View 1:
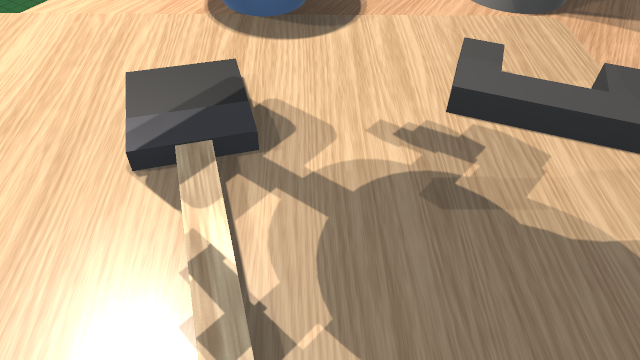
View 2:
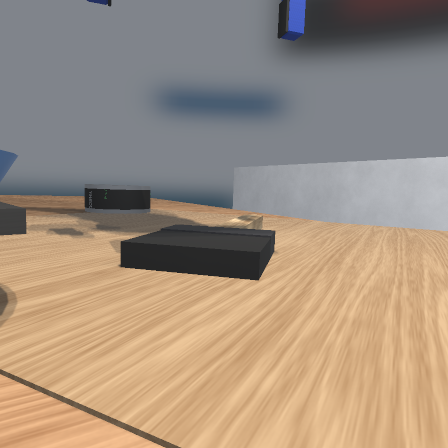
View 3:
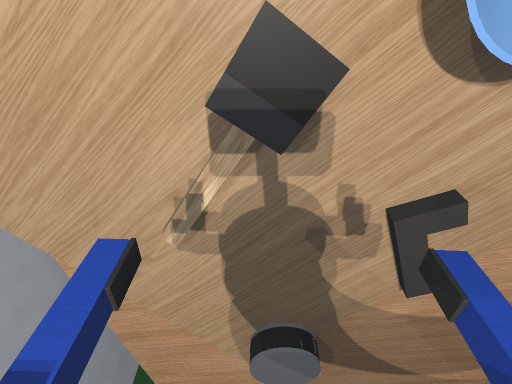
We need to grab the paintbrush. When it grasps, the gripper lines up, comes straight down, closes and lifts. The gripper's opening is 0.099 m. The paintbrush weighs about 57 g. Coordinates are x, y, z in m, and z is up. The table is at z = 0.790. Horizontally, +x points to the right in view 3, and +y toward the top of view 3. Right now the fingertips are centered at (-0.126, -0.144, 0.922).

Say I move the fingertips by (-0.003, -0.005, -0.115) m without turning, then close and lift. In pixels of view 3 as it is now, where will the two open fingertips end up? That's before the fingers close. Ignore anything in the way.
(195, 133) and (338, 138)

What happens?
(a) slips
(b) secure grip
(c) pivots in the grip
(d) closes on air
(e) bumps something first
d
